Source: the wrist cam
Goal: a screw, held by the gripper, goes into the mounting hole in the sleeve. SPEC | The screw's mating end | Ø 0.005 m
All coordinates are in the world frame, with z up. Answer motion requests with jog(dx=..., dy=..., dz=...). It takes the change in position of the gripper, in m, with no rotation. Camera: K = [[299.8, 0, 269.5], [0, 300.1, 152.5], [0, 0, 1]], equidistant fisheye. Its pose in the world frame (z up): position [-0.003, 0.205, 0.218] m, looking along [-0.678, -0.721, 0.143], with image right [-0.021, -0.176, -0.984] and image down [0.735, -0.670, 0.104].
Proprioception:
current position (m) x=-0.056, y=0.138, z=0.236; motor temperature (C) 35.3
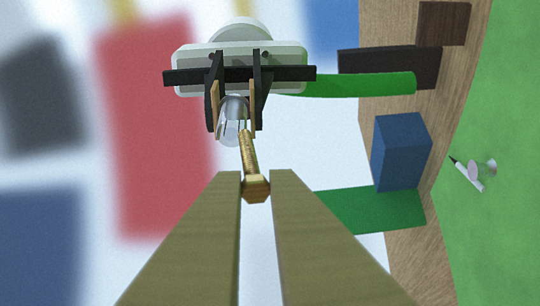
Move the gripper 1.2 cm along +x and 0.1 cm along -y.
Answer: jog(dx=0.012, dy=-0.001, dz=0.000)
